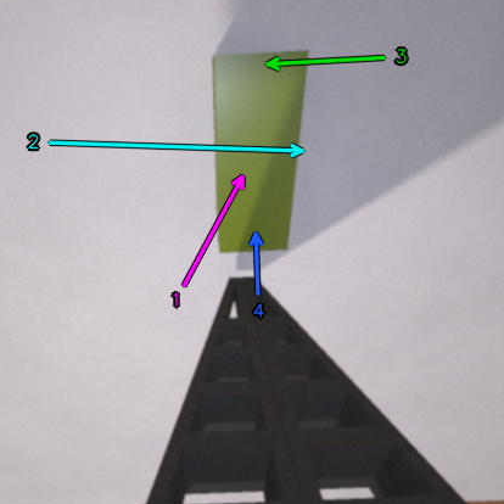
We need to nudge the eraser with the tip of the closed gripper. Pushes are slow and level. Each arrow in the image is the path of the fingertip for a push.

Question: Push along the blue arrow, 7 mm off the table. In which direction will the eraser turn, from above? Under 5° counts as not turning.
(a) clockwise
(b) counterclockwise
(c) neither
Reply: c
